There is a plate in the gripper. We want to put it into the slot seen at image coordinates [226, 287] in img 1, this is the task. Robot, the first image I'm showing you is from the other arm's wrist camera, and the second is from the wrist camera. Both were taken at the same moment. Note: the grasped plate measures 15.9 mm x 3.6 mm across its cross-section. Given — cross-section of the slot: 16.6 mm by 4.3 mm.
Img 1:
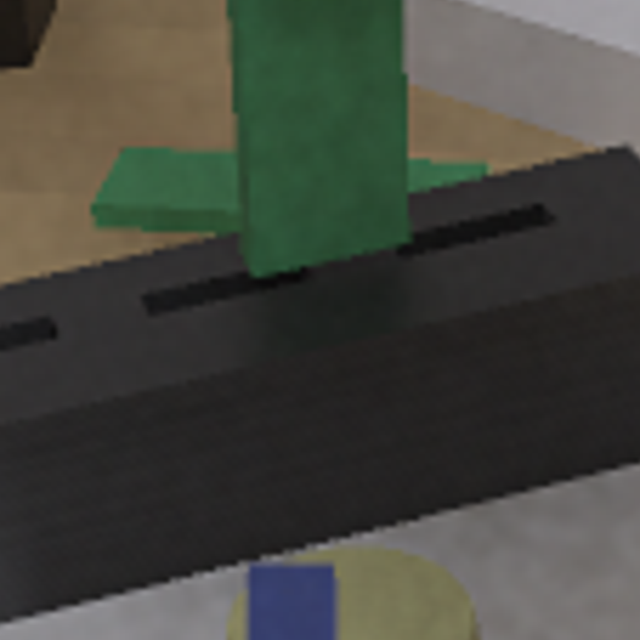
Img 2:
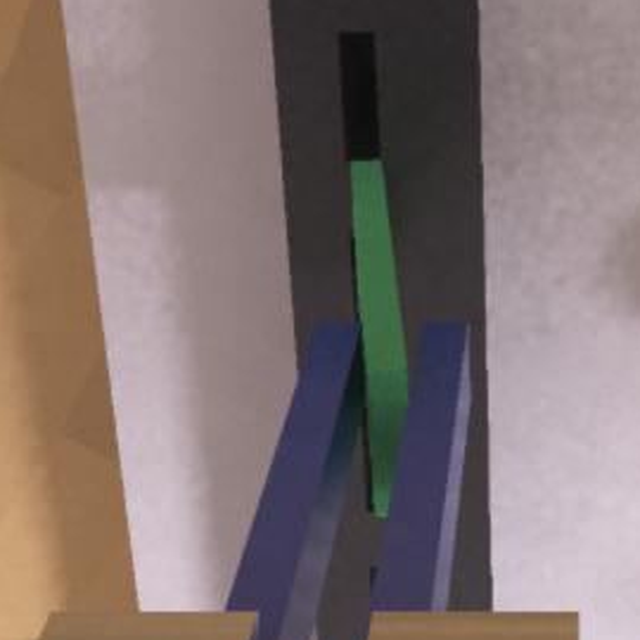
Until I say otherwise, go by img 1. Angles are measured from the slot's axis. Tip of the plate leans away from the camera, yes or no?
Yes
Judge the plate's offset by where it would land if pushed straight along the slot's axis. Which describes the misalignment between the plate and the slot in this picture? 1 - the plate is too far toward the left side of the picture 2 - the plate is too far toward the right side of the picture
2
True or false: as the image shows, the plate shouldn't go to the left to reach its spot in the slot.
False
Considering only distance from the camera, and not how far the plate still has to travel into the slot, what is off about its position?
It is too far from the camera
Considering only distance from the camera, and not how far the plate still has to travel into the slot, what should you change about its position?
Move it closer to the camera
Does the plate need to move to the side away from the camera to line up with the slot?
No
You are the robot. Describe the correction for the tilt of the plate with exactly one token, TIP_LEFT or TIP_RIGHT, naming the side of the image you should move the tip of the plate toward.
TIP_RIGHT
